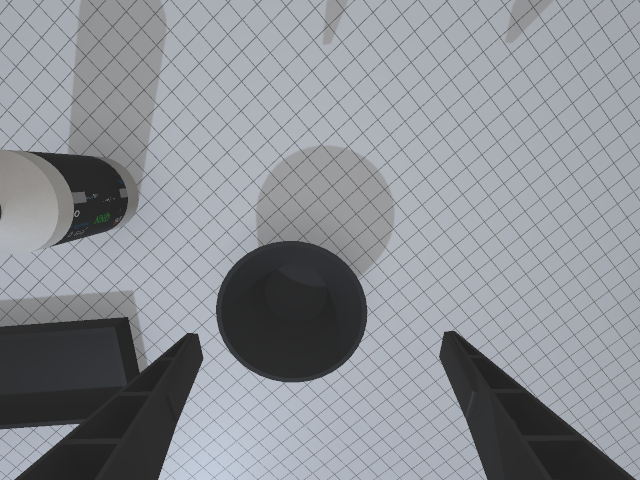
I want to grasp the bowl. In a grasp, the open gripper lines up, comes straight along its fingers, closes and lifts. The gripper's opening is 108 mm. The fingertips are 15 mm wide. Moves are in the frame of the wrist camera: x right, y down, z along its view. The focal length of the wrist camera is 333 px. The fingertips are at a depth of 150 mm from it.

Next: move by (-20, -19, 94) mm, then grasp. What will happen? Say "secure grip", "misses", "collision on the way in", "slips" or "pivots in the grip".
secure grip
